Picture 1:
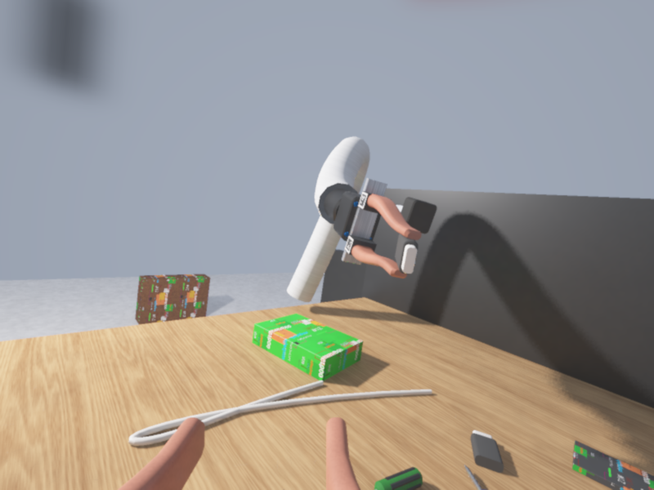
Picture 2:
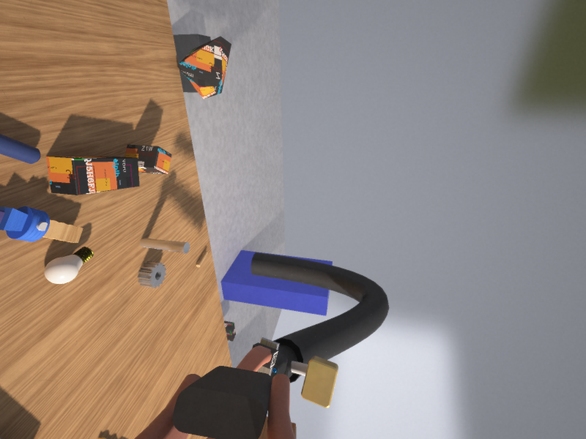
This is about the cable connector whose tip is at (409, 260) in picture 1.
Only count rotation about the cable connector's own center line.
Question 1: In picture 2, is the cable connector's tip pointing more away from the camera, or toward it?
Away

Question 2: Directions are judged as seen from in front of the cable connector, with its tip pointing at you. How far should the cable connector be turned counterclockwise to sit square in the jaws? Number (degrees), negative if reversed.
-8.6

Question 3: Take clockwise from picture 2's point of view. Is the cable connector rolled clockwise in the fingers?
Yes
